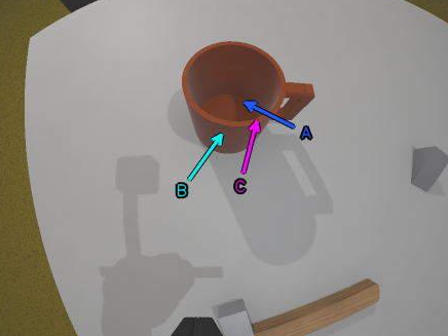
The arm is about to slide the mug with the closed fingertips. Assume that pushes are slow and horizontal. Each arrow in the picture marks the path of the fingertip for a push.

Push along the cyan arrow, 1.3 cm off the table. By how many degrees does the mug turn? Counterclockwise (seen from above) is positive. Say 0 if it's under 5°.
0
